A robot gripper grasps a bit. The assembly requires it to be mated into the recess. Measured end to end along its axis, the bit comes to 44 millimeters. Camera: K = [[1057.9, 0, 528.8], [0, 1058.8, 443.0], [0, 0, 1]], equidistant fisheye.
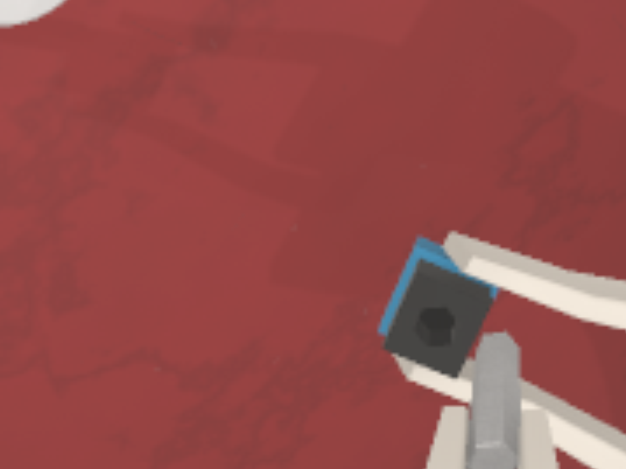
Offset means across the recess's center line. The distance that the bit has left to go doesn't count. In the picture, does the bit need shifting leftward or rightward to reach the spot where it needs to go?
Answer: It needs shifting leftward.
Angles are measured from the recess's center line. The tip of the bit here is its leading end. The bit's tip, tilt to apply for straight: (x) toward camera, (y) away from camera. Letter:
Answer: y
